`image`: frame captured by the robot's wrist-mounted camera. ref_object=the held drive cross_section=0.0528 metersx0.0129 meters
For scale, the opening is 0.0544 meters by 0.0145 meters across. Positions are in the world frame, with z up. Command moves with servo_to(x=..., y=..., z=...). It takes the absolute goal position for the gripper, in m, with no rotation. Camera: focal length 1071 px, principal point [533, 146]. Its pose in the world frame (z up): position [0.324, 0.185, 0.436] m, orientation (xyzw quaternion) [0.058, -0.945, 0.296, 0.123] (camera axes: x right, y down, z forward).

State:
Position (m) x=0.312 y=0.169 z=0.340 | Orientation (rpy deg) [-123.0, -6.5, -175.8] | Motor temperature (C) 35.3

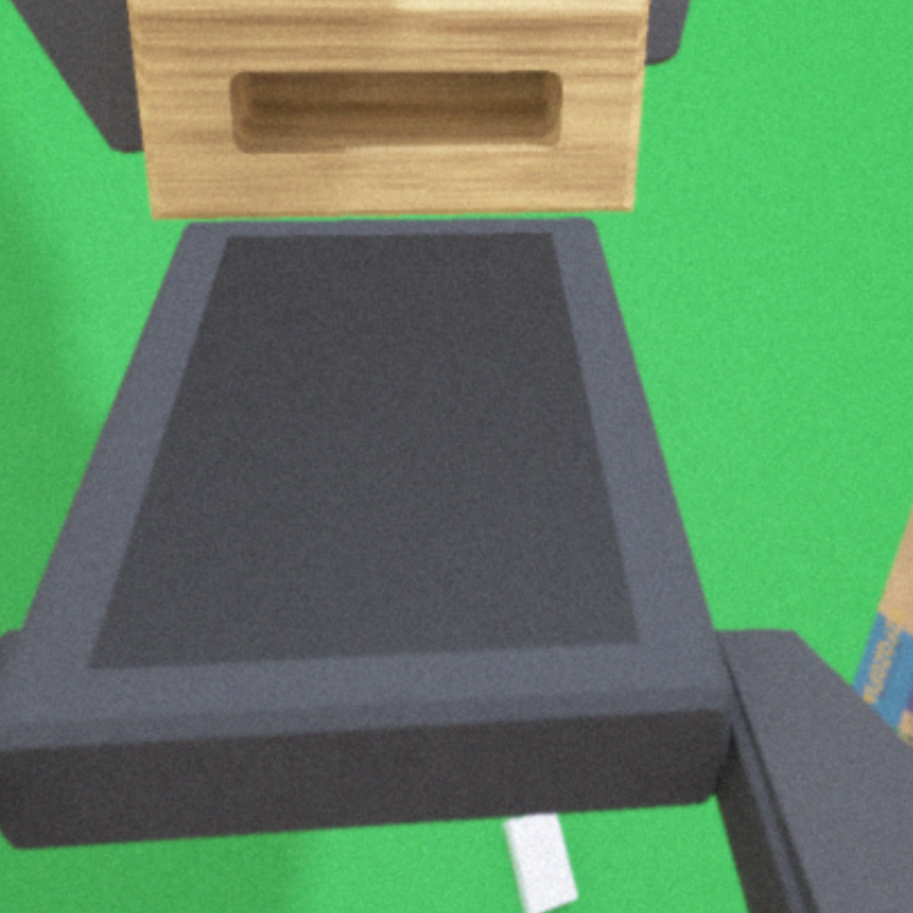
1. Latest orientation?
[-123.0, -6.5, -175.8]
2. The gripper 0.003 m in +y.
servo_to(x=0.312, y=0.172, z=0.340)
